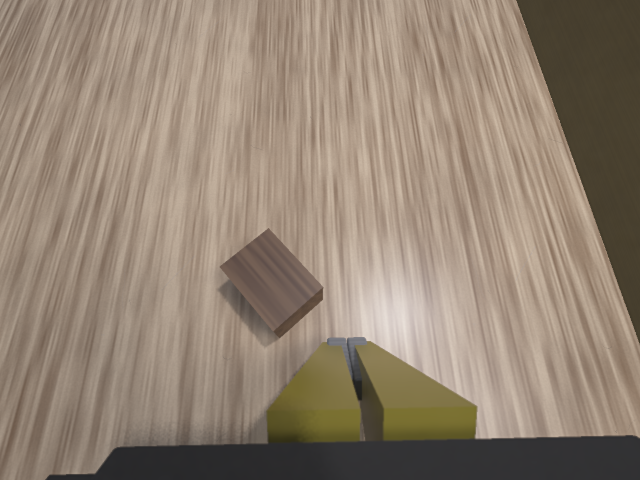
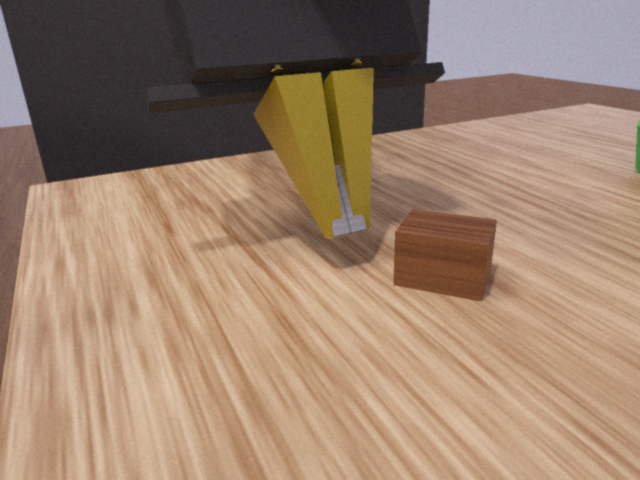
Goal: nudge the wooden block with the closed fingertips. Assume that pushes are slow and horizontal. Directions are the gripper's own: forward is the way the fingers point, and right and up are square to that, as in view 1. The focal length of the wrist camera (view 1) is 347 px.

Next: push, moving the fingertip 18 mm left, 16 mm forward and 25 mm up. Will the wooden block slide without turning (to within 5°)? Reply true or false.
false

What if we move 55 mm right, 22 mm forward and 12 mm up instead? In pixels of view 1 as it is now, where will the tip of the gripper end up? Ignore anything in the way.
[468, 292]
